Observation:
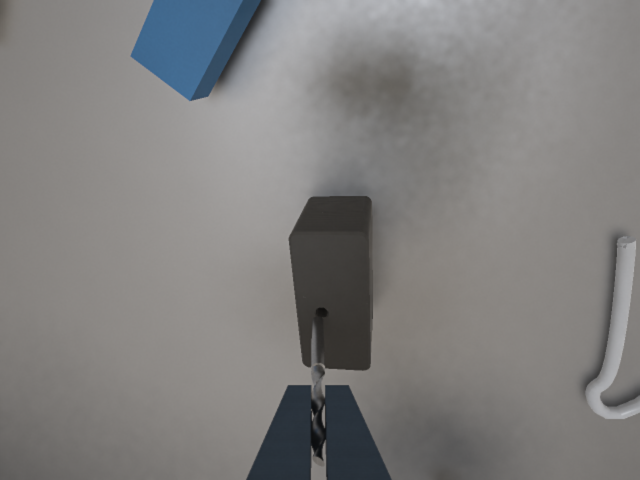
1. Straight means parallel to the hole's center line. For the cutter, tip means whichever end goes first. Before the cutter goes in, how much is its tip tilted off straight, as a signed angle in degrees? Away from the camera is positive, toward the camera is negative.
+3°
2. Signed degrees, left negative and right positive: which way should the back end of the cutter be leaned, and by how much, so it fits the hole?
-9°
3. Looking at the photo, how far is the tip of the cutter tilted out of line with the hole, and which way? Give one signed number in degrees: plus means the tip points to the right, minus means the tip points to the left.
-9°
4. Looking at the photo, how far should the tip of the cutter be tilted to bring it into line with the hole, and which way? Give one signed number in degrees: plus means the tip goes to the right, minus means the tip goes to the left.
9°
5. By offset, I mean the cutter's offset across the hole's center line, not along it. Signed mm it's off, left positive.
0.7 mm
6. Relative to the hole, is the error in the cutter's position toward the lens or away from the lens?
Away from the lens
